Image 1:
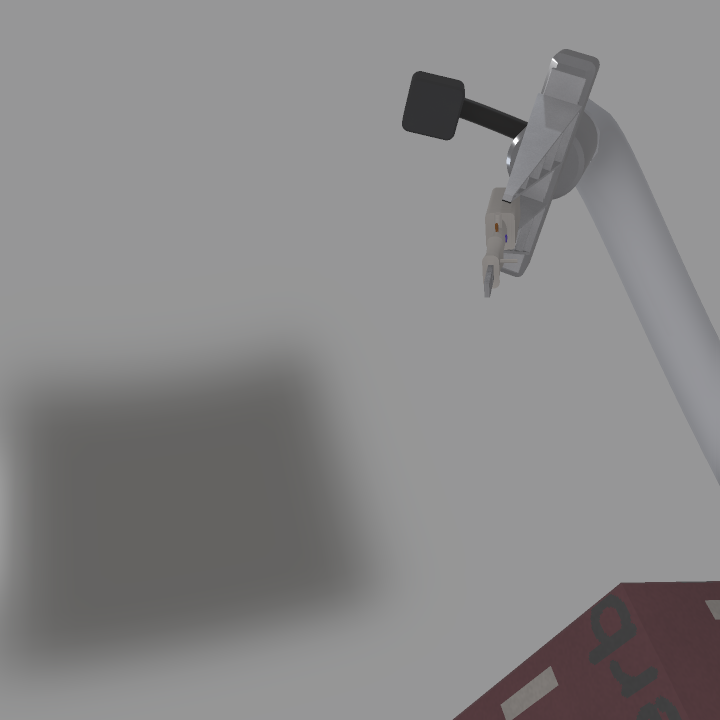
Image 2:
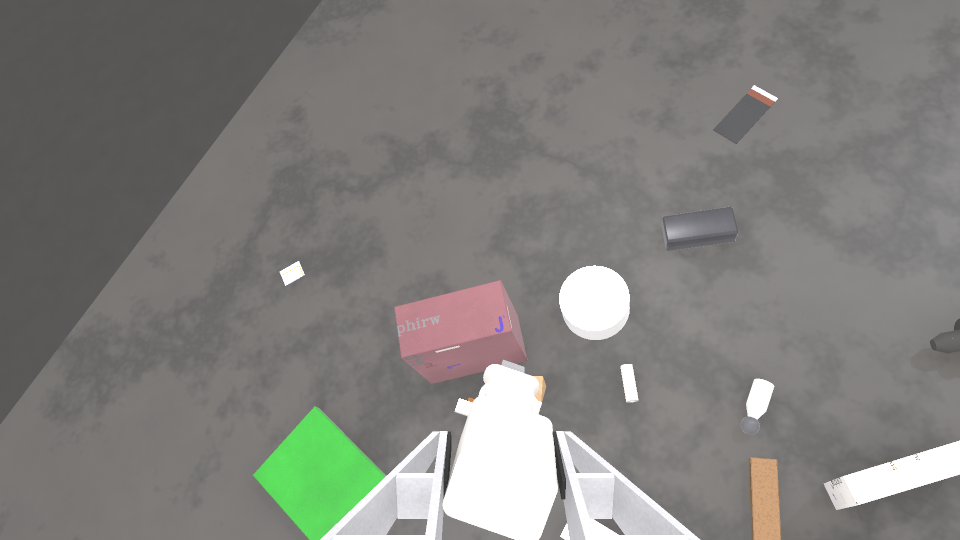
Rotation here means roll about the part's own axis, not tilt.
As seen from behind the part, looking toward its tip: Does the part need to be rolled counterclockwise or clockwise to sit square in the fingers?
counterclockwise
